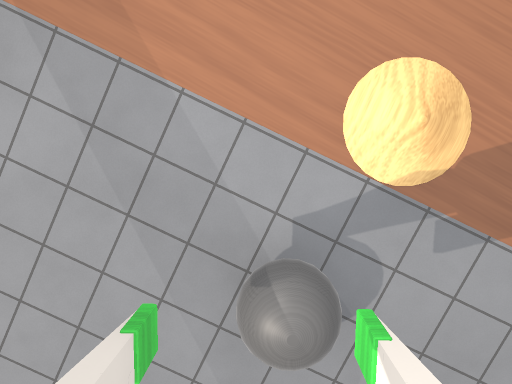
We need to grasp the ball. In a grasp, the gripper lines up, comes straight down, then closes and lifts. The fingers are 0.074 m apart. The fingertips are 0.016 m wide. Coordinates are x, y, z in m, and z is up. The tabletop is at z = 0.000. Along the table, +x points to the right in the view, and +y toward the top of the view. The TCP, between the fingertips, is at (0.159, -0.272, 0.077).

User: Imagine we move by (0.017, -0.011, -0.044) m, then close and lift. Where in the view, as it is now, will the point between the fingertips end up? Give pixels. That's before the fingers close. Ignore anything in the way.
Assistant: (292, 305)

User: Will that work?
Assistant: Yes.

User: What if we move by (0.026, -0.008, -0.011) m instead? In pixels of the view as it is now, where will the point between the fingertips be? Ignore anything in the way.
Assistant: (321, 336)

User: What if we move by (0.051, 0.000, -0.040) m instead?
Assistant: (362, 289)

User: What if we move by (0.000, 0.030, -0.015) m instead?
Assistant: (256, 240)

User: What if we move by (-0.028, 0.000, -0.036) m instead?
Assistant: (199, 291)

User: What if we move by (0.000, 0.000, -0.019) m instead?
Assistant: (257, 307)

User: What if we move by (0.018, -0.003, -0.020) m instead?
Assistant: (298, 312)

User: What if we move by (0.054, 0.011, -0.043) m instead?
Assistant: (366, 265)
